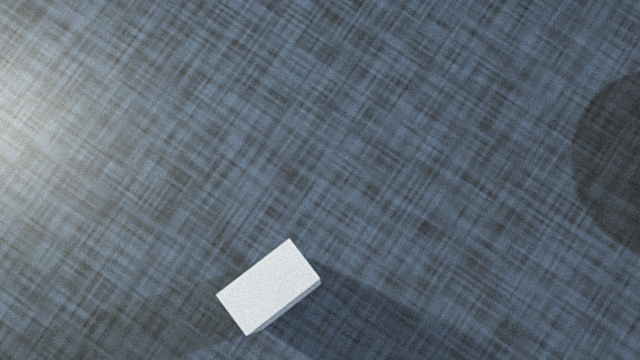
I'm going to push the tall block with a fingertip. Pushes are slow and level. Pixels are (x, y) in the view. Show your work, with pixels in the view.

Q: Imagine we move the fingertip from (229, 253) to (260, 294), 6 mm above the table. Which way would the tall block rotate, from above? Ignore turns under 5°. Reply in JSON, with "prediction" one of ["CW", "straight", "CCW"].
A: Center of mass: (274, 288)
Looking along the push, its line passes 10 mm right of the center of mass.
Pushing on the right turns it counterclockwise.
Answer: {"prediction": "CCW"}
